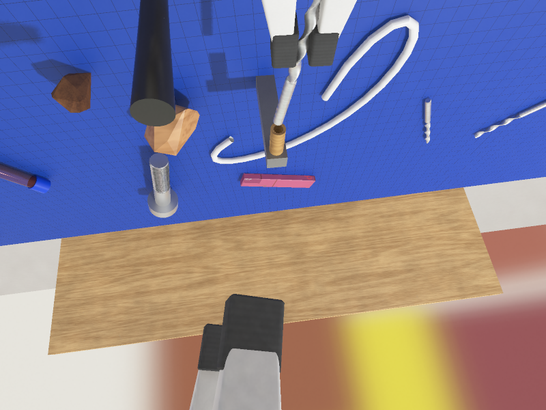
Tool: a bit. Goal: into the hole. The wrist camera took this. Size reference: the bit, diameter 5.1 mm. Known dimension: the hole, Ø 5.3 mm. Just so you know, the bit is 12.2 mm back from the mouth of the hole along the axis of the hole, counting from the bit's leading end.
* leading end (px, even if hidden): (277, 121)
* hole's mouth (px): (278, 128)
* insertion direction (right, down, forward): [-0.04, 0.39, 0.92]
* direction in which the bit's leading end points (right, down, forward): [-0.17, 0.35, 0.92]
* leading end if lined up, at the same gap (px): (279, 114)
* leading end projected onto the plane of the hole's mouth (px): (276, 135)

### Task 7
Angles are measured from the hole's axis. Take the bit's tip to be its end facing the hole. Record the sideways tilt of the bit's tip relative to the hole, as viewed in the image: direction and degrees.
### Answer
Left, 8°

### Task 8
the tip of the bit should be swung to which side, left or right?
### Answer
right

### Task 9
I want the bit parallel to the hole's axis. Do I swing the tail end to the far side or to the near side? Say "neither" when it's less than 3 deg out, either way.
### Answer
neither

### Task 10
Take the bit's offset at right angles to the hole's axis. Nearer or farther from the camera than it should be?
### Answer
nearer
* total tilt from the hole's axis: 8 deg
